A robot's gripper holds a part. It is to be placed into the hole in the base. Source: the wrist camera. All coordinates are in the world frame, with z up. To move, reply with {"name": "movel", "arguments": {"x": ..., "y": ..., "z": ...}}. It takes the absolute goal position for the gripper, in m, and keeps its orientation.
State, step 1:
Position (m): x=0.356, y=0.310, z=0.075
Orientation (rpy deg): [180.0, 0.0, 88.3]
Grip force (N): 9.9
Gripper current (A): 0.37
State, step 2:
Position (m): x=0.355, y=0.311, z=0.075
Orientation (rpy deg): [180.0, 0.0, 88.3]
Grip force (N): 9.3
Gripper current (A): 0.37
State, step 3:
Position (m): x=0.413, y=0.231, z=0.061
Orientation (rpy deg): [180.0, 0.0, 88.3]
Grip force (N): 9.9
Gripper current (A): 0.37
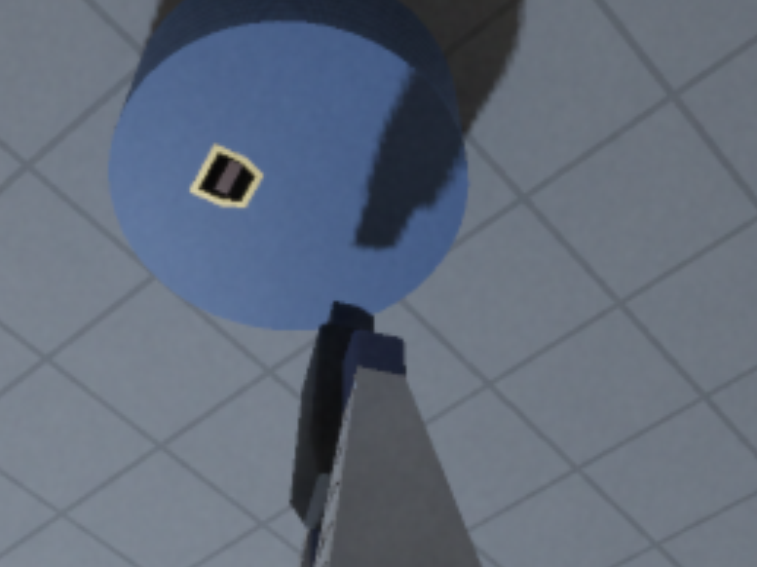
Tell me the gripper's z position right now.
0.061
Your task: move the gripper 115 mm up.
{"name": "movel", "arguments": {"x": 0.413, "y": 0.231, "z": 0.176}}
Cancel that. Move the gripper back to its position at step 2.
{"name": "movel", "arguments": {"x": 0.355, "y": 0.311, "z": 0.075}}
